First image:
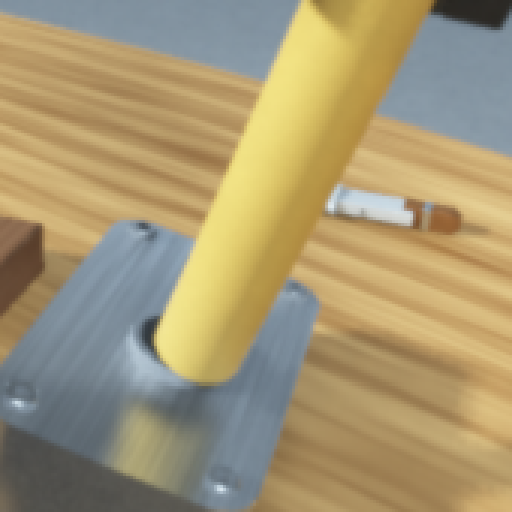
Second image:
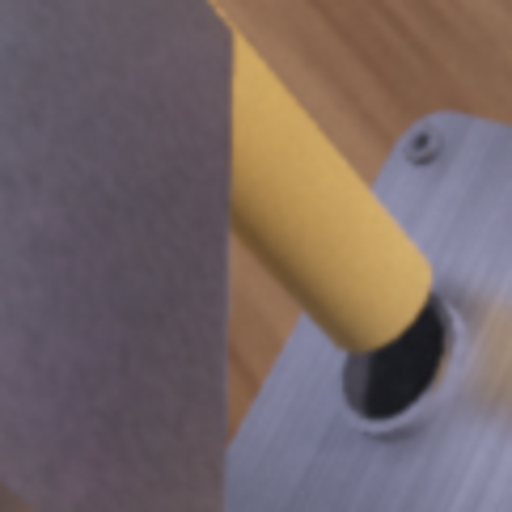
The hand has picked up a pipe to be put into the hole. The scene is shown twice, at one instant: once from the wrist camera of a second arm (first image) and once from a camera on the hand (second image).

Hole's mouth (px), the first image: (181, 341)
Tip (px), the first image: (198, 348)
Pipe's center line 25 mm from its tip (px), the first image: (256, 230)
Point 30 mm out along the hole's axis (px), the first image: (240, 176)
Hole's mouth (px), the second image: (392, 358)
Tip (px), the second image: (379, 300)
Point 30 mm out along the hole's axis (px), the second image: (226, 244)
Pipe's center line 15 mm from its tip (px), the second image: (308, 218)
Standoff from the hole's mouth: 3 mm
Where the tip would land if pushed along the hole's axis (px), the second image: (395, 311)
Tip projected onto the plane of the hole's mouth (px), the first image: (192, 364)

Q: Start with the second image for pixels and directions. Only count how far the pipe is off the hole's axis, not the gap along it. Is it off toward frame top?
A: Yes

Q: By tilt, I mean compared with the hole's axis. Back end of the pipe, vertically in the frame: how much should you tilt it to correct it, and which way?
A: 10°, down

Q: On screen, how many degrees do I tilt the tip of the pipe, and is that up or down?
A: 10°, up

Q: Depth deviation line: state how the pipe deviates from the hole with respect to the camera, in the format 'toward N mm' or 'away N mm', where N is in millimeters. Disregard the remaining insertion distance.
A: away 4 mm

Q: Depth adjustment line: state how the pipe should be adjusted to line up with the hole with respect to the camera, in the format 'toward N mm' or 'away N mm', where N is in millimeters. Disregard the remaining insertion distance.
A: toward 4 mm

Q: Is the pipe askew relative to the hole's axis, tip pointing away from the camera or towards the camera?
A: Towards
